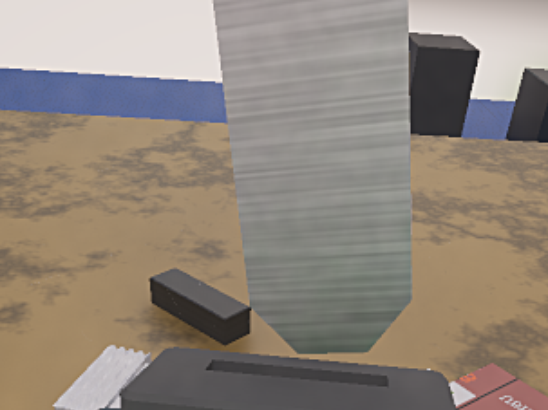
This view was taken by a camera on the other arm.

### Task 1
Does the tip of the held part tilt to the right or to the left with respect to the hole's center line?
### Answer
right
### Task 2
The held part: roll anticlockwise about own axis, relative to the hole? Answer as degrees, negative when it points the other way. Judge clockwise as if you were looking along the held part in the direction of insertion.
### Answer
-5
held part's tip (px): (332, 352)
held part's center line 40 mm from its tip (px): (312, 59)
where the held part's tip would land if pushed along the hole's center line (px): (331, 370)
